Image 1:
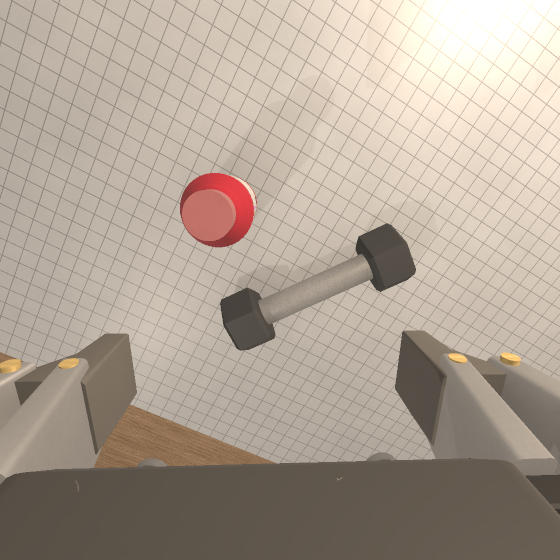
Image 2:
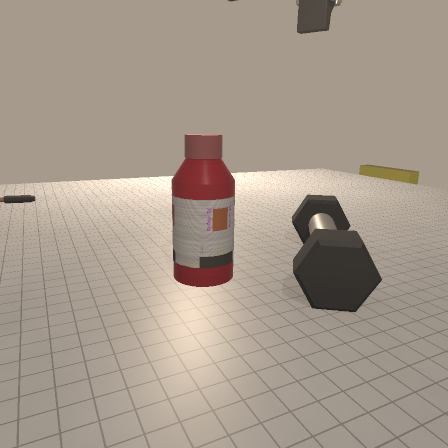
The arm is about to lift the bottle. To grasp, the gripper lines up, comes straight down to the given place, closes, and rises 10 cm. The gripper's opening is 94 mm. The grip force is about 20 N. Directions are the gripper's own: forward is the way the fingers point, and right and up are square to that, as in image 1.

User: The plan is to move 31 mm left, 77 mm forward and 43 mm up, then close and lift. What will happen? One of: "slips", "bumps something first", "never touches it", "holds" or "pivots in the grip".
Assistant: never touches it

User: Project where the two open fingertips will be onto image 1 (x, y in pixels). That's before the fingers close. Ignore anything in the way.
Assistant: (122, 217) and (295, 218)

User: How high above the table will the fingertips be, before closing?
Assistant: 113 mm

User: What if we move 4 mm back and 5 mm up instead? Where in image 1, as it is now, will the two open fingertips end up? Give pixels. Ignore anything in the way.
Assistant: (126, 356) and (404, 352)

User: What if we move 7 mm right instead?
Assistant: (154, 364) and (418, 360)

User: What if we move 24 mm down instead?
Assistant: (141, 421) and (390, 416)
